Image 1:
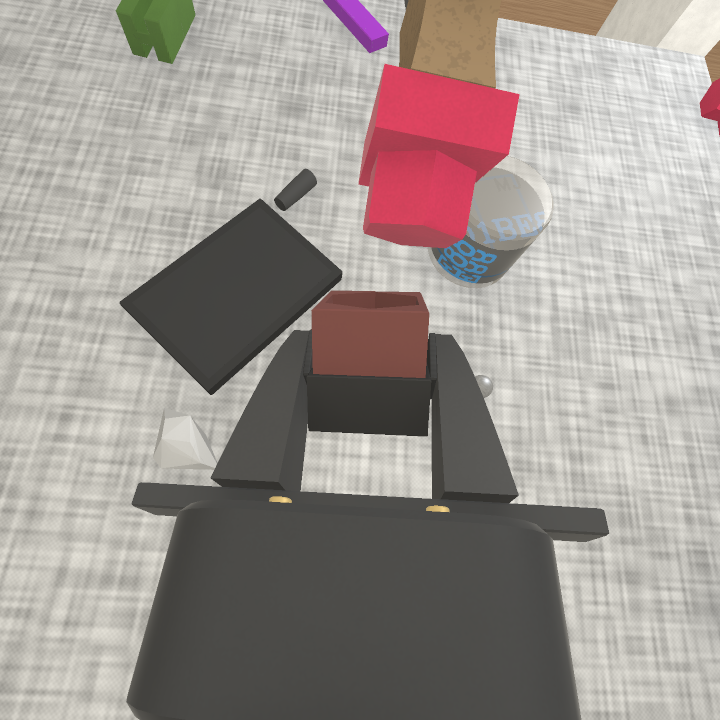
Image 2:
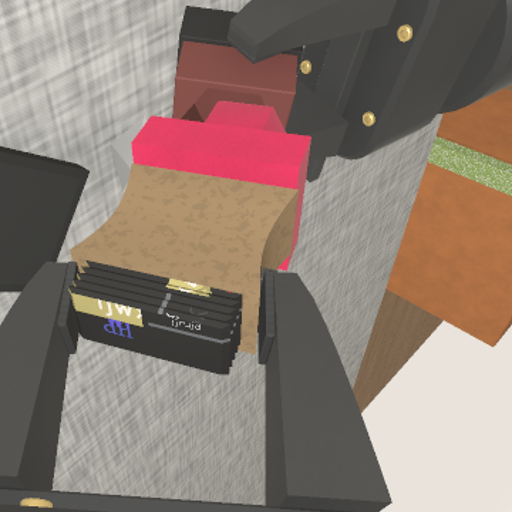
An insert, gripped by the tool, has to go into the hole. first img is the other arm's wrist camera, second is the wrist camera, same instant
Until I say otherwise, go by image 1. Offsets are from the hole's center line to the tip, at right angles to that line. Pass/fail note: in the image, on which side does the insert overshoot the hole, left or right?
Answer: Right

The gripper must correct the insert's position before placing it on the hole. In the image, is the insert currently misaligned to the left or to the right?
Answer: To the right

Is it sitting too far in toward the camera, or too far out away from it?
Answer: Too far in toward the camera

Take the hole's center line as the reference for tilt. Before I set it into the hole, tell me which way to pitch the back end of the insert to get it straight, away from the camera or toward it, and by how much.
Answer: Toward the camera by 13°

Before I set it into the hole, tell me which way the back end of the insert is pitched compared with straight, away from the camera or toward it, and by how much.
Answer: Away from the camera by 13°

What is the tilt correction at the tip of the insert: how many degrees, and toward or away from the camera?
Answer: 13° away from the camera

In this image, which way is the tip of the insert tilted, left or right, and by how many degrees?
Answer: Left, 7 degrees

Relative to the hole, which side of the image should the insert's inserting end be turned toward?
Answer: Right
